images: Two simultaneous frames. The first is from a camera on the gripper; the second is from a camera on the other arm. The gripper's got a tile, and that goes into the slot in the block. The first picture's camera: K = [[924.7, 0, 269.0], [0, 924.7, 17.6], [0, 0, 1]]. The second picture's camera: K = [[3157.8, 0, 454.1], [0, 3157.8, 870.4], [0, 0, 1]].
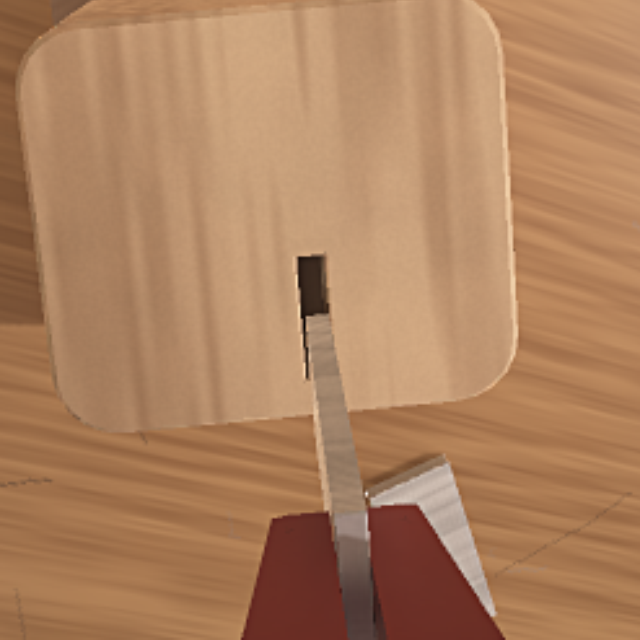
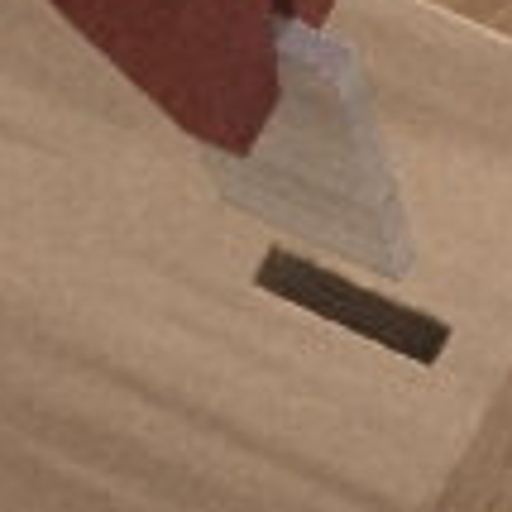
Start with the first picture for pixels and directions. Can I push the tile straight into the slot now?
Yes. It's lined up and straight, so guide it straight in.
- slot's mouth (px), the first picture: (315, 317)
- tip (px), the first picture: (322, 379)
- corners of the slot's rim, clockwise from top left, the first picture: (295, 258), (324, 255), (334, 376), (306, 379)
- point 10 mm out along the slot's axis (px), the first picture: (321, 351)
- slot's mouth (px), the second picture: (350, 304)
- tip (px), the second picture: (318, 229)
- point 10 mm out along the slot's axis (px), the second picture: (334, 260)
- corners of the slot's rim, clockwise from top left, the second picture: (271, 243), (451, 327), (429, 366), (249, 281)
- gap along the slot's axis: 17.4 mm
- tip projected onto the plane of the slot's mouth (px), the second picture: (347, 308)
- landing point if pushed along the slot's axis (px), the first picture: (312, 317)
